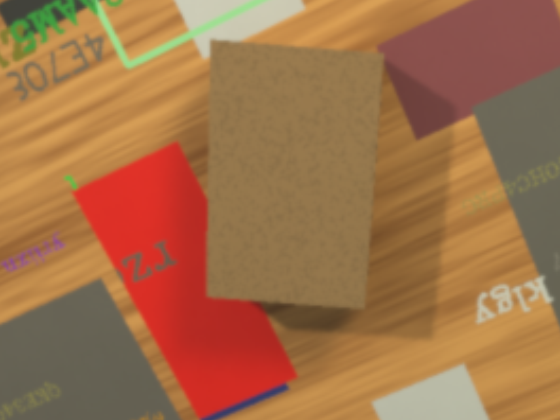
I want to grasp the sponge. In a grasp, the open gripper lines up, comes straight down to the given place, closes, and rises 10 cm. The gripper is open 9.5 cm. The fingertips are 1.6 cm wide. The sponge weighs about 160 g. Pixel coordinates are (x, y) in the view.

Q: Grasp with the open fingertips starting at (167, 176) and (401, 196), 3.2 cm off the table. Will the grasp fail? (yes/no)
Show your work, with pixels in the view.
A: Way in: clear.
Between the pads: nothing. They close 0.2 cm short of it.
Answer: yes
